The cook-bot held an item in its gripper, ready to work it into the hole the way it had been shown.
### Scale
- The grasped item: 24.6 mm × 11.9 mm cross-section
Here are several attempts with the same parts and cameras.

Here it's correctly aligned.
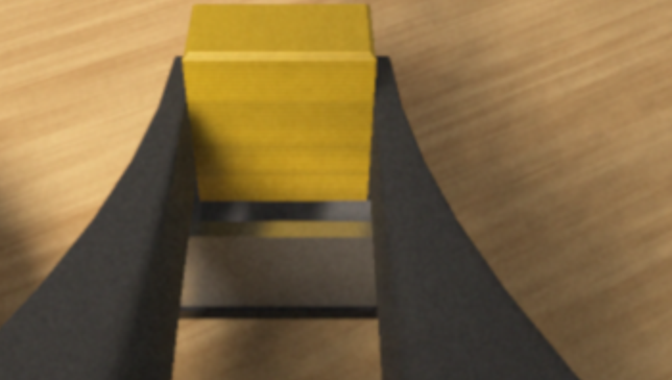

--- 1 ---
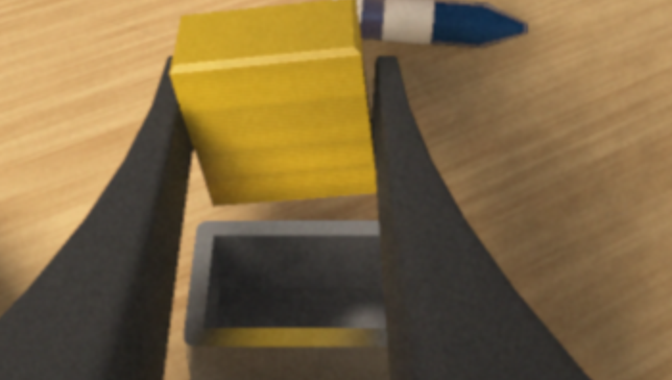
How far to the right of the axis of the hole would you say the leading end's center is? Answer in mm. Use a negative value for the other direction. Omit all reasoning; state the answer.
-1.1
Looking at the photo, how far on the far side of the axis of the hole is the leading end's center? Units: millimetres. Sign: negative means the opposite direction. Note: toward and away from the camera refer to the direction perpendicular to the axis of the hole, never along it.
+10.9
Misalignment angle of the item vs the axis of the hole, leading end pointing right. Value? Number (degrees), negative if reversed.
+8
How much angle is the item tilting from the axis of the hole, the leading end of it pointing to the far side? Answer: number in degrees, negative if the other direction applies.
0
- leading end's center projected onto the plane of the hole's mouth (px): (296, 222)

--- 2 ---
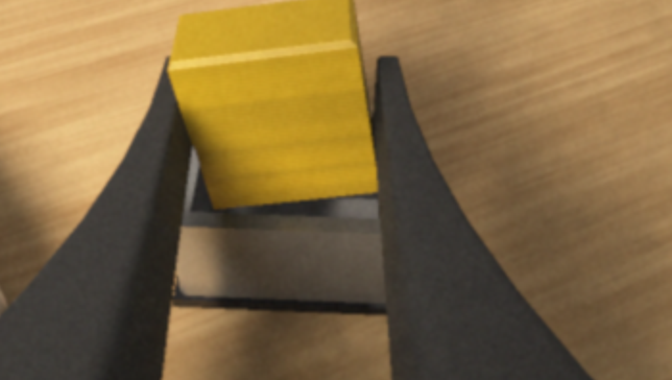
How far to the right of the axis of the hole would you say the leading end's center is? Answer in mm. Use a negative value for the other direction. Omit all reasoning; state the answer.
+1.1
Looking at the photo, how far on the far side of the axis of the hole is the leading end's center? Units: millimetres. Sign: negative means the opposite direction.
-2.6
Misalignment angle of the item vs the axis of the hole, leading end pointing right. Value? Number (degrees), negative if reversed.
+9
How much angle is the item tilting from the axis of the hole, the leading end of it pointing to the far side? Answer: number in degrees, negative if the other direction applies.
-1
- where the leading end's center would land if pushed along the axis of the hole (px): (297, 186)

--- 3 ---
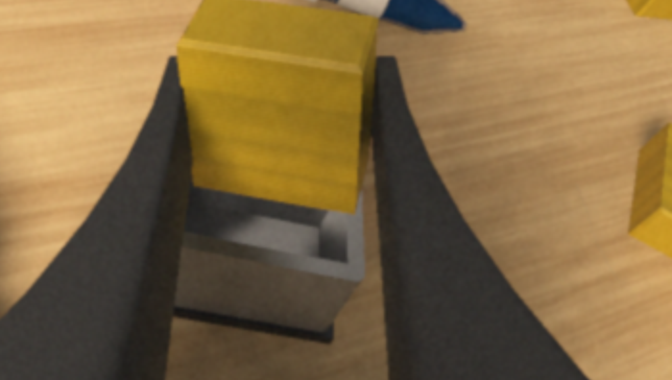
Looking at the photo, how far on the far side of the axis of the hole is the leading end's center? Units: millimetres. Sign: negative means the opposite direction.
-2.5
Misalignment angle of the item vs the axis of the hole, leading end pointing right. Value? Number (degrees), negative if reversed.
+19
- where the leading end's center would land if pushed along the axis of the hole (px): (261, 216)

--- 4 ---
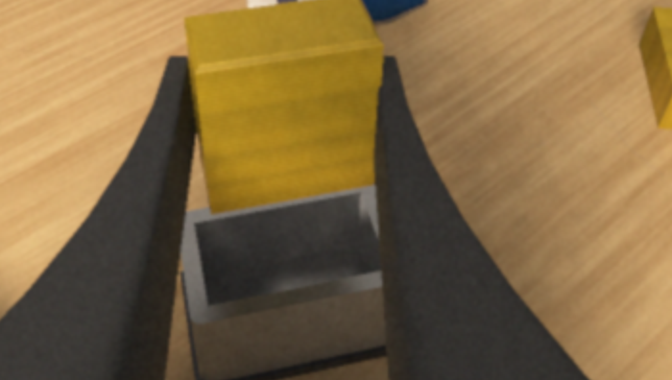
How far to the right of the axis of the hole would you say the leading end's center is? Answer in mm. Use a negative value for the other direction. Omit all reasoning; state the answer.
-0.3
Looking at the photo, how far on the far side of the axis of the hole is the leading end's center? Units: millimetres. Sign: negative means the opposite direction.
+1.0
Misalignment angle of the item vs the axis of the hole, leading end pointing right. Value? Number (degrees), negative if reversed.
0
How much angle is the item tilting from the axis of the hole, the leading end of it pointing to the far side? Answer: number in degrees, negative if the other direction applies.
0
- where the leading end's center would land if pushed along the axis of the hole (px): (287, 240)

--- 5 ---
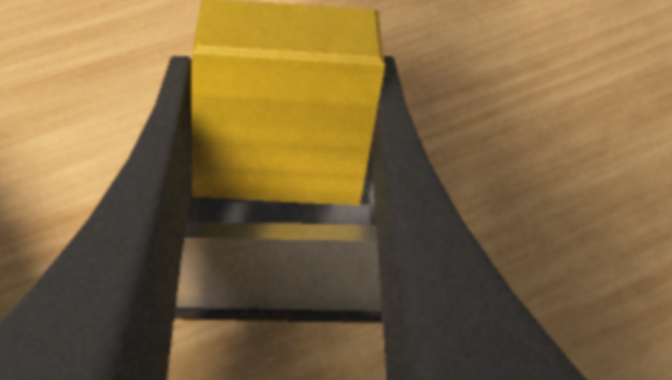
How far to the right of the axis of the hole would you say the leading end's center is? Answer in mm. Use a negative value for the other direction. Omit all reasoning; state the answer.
-0.4
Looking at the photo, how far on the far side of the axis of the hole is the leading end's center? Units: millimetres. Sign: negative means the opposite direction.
+0.3
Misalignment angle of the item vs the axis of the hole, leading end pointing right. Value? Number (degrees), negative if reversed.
-5
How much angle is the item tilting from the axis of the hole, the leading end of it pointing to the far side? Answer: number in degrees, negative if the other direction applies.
0
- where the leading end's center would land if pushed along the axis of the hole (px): (277, 179)

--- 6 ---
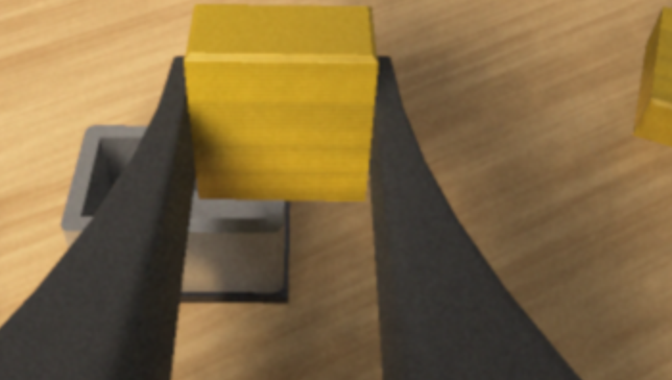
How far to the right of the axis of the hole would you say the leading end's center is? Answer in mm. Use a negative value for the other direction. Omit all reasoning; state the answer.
+16.4
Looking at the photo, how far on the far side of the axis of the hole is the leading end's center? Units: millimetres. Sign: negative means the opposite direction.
-8.5
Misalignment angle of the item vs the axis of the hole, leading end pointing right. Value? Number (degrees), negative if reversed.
0
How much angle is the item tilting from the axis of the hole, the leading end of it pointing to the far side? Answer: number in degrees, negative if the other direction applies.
-3
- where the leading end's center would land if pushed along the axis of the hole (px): (283, 207)

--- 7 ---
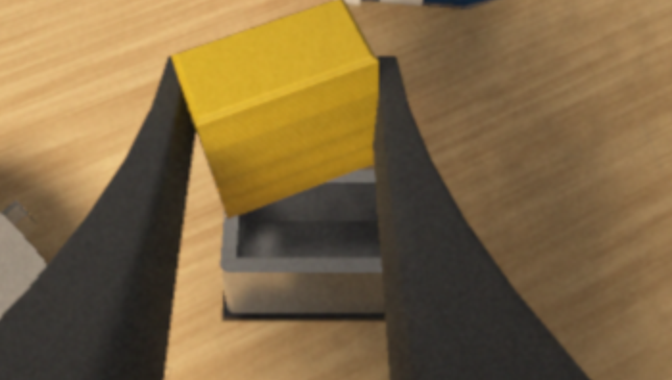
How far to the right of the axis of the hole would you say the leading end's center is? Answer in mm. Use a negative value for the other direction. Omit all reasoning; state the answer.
-4.0
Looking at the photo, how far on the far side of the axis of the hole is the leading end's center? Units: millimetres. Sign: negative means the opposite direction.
-8.4
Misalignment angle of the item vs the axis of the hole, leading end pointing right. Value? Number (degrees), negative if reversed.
+4
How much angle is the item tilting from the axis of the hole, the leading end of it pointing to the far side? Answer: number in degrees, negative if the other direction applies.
+5
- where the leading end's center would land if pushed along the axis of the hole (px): (293, 258)
